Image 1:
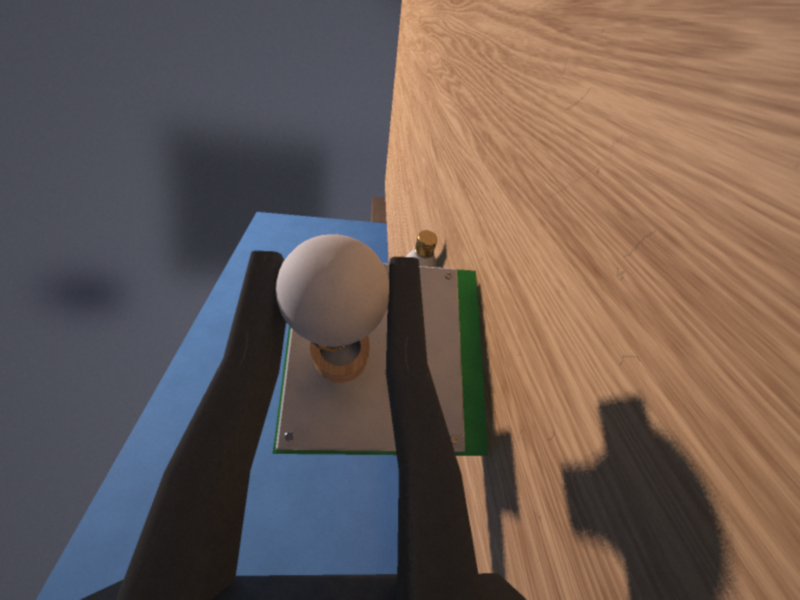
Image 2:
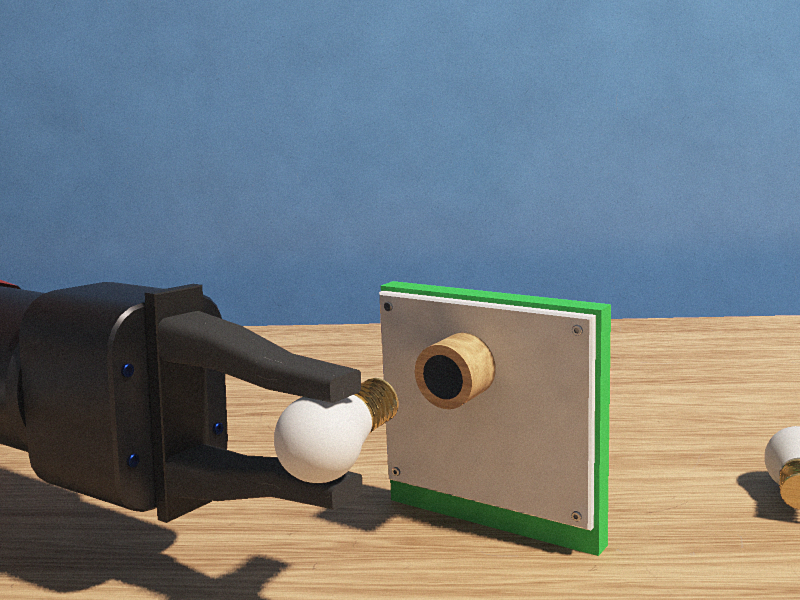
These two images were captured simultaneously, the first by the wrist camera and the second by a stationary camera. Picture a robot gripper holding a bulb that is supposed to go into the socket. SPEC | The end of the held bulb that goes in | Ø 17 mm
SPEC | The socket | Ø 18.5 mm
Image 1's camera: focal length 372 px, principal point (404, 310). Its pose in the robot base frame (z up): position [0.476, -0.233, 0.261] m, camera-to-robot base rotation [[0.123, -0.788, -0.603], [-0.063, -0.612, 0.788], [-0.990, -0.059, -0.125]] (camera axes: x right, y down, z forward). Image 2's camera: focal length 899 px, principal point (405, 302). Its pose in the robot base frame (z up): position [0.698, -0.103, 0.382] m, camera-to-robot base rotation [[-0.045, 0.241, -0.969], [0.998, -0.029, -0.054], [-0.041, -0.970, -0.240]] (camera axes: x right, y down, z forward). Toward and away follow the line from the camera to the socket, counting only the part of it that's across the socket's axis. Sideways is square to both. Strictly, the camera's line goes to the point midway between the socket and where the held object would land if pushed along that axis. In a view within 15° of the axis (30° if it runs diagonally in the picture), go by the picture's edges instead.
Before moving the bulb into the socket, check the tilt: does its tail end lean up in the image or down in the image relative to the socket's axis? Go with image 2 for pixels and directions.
down

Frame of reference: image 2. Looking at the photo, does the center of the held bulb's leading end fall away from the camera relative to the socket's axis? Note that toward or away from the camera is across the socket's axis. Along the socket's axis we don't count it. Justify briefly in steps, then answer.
Image 2: leading end at (381, 398), socket at (442, 377)
Image 1: leading end at (330, 329), socket at (340, 345)
Let g be the gap along the axis, d the offset away from image 2's camera, and s the offset downward in image 2
s ≈ -4.1 mm
In image 2 it looks 23.4 mm out along the axis: 0.6 g + 0.8 d + 0.01 s = 23.4
In image 1 it looks 6.3 mm out along the axis: 0.27 g - 0.88 d + 0.38 s = 6.3
Solving: g = 36.2 mm, d = 2.2 mm
Final answer: yes

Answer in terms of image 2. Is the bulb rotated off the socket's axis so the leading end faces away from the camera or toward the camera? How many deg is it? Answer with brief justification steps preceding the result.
If it were straight, the bulb would be seen about 41° from end-on
It's seen about 44° from end-on
Its tail end leans 44 - 41 = 3° away from the camera, so its leading end points toward the camera
Final answer: 3 deg toward

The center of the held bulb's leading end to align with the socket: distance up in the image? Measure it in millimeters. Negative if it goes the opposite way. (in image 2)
-4.1
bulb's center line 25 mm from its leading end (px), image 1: (333, 304)
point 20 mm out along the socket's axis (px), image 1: (339, 332)
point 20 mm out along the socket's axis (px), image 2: (415, 392)
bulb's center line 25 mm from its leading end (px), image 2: (338, 425)
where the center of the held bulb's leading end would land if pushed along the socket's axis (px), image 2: (434, 370)
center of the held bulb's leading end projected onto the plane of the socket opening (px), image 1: (334, 354)

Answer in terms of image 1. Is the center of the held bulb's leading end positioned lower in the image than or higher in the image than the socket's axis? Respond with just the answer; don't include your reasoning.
lower

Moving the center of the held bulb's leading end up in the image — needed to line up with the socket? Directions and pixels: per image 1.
yes
